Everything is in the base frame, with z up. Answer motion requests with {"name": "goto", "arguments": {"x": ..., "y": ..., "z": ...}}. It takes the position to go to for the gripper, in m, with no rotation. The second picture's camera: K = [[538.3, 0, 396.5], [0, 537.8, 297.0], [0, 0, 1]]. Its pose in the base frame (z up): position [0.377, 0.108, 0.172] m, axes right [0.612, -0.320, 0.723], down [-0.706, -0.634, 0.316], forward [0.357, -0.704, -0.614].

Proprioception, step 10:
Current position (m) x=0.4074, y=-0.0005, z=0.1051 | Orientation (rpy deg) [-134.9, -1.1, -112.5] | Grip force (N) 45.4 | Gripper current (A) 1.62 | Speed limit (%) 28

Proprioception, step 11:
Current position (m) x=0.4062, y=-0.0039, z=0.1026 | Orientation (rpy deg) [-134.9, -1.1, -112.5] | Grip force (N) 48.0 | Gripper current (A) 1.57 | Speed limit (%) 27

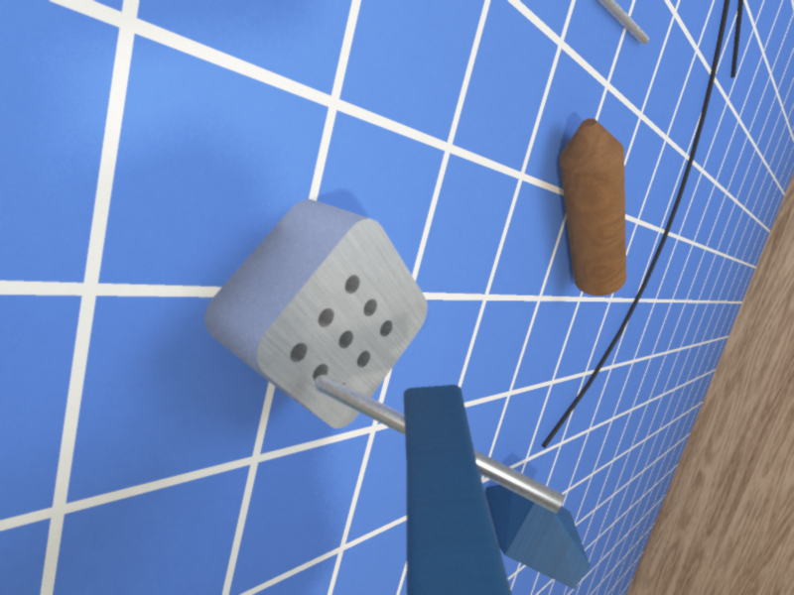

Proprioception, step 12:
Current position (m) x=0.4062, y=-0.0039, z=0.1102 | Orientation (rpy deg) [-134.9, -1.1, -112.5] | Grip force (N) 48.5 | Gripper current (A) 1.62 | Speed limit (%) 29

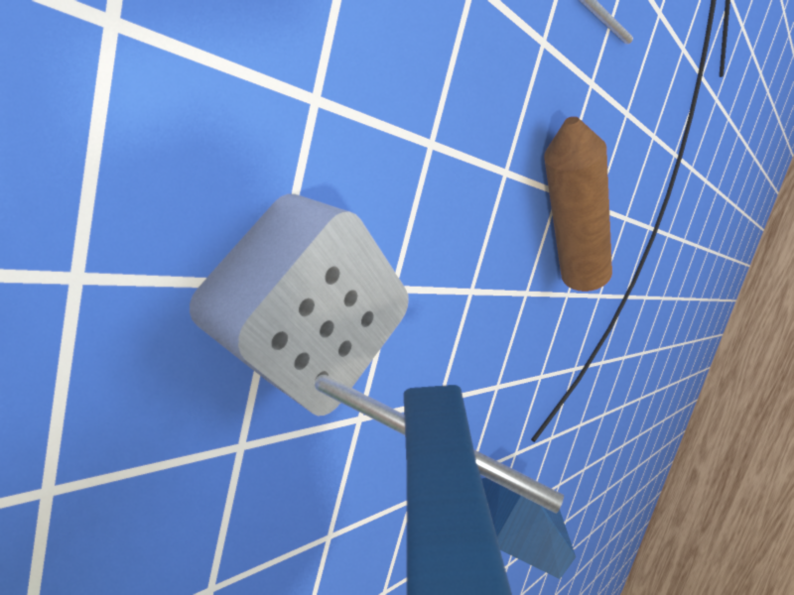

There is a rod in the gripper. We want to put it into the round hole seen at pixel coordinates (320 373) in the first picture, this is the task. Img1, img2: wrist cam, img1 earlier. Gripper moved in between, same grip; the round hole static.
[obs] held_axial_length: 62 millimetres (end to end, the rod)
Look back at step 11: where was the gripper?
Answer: x=0.4062, y=-0.0039, z=0.1026
